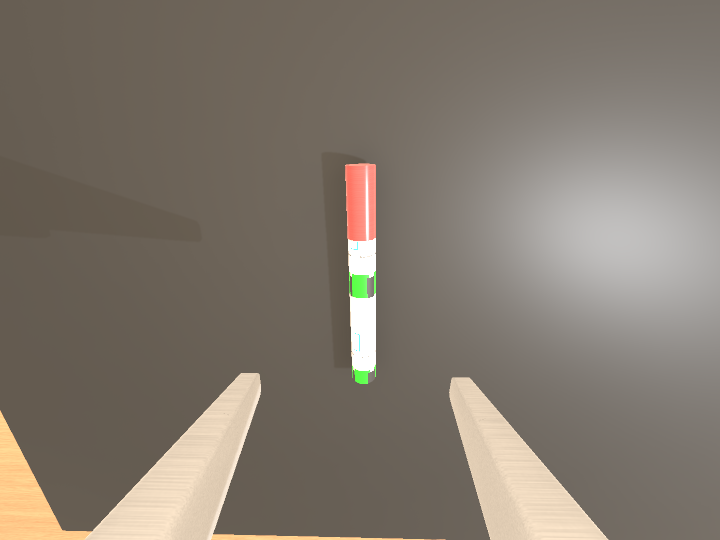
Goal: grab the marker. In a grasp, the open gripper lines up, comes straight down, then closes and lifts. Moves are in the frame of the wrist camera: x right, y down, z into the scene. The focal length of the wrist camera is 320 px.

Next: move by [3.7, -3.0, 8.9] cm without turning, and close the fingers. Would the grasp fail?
Yes.
